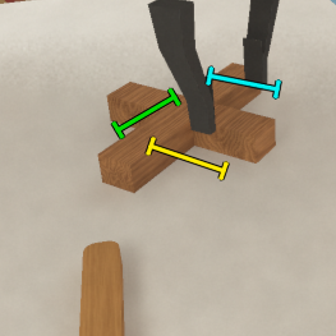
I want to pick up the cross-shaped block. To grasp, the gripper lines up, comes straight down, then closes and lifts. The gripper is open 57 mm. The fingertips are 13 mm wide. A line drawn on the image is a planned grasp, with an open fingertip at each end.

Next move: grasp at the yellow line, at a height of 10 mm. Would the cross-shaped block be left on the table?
Yes.
